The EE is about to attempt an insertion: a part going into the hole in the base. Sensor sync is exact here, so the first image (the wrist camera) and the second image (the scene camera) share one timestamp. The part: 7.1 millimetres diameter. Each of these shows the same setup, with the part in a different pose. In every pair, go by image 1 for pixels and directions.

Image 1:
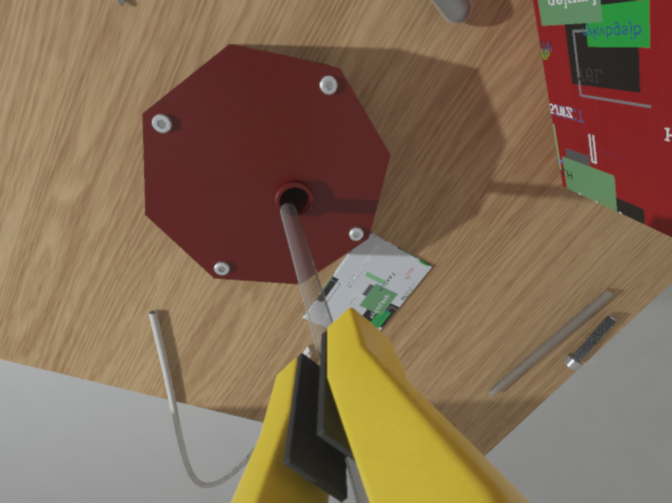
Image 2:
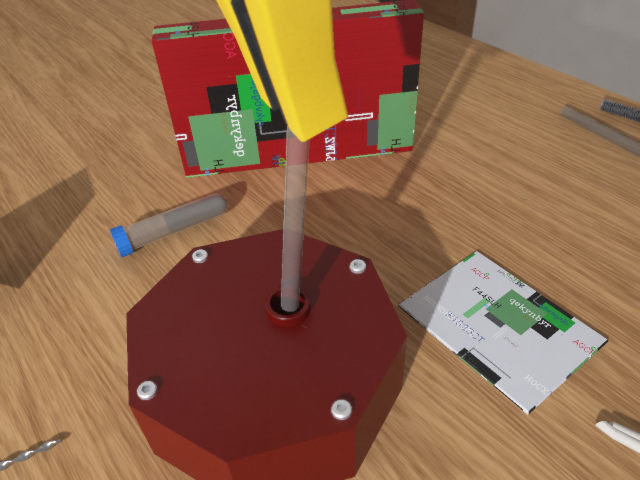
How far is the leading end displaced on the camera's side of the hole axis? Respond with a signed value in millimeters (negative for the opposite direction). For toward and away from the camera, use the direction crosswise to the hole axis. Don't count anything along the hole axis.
-2.1
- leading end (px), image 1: (287, 210)
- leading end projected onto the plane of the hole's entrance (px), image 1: (287, 207)
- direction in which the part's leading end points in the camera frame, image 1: [-0.24, -0.55, 0.80]

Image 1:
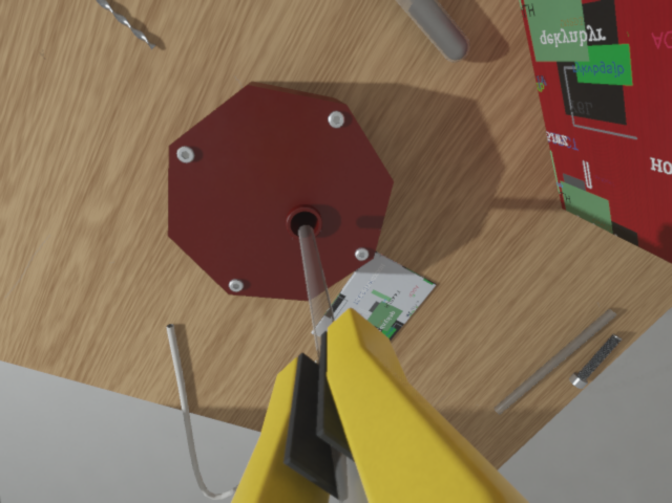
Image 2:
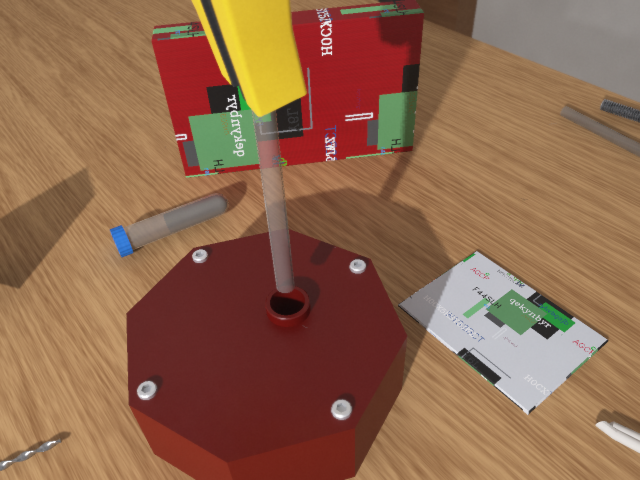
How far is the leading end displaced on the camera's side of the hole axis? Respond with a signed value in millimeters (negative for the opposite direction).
0.0
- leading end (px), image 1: (306, 232)
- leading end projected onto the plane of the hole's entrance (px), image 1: (304, 224)
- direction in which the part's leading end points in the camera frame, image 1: [-0.15, -0.44, 0.88]

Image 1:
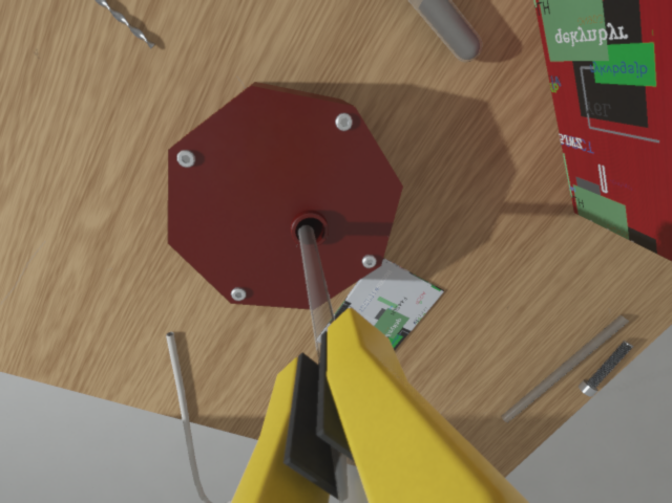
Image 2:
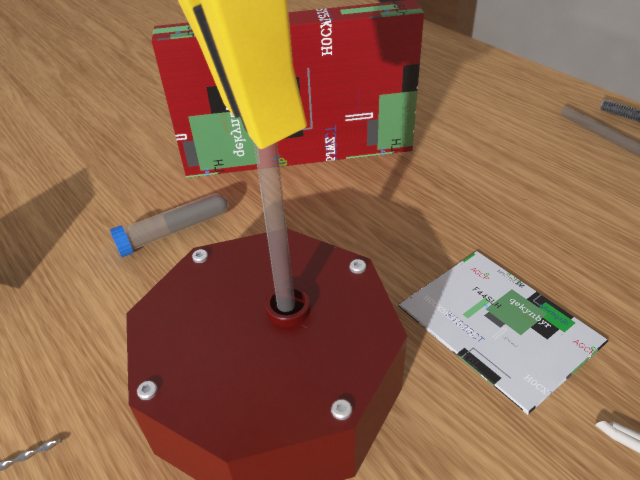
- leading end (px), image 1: (306, 232)
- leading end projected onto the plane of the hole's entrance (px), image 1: (306, 232)
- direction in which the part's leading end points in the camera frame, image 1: [-0.15, -0.44, 0.88]
